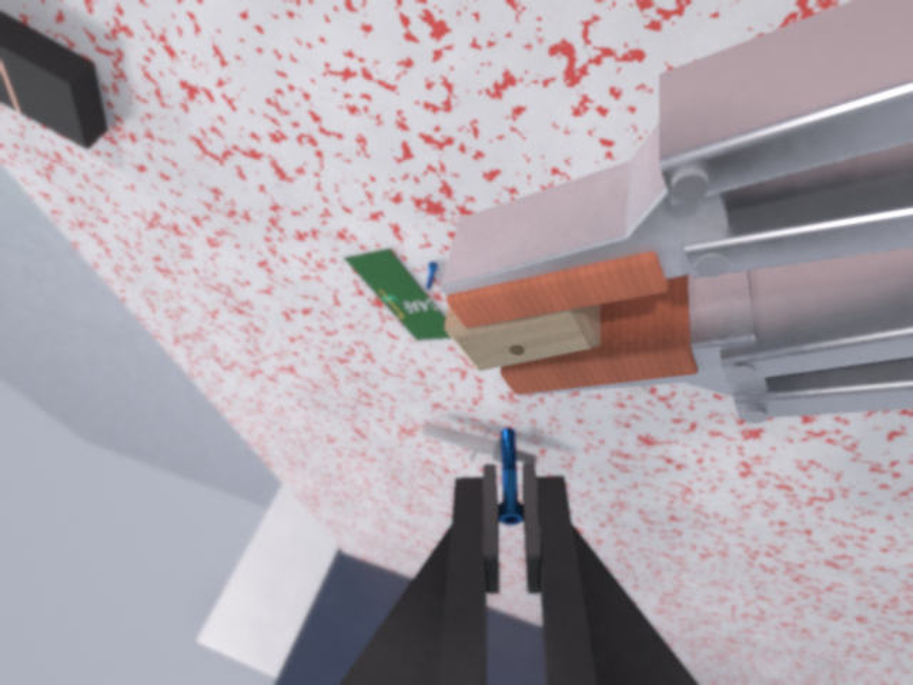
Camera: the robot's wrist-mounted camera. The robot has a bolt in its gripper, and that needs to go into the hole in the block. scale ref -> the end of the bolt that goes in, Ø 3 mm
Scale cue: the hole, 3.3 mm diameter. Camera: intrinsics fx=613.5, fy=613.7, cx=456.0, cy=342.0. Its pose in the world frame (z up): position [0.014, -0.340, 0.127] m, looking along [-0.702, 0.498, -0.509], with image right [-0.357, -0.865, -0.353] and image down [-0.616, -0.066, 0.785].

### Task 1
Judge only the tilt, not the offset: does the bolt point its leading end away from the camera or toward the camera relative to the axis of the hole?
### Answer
Away
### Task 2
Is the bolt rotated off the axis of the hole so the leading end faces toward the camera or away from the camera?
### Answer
Away
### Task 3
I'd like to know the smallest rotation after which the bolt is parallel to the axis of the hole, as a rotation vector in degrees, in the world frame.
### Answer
[-7, -4, -1]
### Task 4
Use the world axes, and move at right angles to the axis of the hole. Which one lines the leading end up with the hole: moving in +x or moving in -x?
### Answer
+x
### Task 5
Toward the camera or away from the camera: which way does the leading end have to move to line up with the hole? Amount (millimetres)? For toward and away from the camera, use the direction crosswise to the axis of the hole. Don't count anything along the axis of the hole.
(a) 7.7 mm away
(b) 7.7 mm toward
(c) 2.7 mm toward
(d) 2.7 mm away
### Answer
b
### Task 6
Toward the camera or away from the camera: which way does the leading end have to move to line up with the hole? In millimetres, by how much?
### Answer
Toward, 7.7 mm
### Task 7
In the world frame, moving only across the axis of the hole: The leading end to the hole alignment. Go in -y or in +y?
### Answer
-y
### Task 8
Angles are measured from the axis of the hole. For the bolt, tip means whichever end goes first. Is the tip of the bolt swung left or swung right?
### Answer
It's swung left.
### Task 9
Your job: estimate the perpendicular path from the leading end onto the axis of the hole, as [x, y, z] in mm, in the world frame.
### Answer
[7.1, -2.9, -0.8]
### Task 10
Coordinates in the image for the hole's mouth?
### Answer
[517, 350]
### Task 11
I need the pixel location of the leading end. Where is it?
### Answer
[508, 431]
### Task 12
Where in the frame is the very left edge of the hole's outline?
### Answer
[509, 349]
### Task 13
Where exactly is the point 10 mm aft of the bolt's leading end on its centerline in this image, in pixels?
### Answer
[509, 476]
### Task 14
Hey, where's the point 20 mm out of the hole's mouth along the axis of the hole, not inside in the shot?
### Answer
[509, 439]
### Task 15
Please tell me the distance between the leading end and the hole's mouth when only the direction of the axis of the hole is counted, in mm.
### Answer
14.0 mm
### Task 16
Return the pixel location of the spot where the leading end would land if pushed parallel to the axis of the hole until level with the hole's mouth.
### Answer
[513, 372]
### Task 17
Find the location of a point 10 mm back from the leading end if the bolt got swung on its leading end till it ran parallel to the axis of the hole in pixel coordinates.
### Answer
[504, 479]
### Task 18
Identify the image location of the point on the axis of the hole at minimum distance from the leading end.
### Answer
[512, 410]
